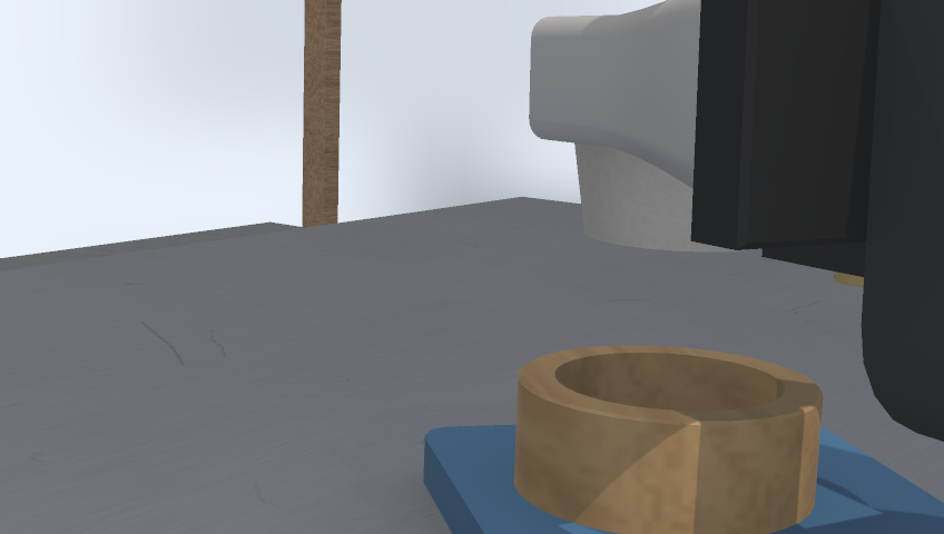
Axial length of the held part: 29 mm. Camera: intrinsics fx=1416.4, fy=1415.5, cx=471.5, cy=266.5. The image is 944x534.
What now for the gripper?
It's lined up and straight, so slide it straight in.
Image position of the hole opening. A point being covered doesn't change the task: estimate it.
x=668, y=379
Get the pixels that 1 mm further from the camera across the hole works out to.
1.7
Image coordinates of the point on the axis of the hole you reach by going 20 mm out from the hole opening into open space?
x=676, y=241
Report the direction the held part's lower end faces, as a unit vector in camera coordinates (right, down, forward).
[-0.03, 0.98, 0.17]
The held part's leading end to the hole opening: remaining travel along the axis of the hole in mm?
20.7 mm
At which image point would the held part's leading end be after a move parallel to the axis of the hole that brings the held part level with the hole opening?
x=669, y=379
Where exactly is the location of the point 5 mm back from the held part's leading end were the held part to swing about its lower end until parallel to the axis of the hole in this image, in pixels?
x=679, y=201
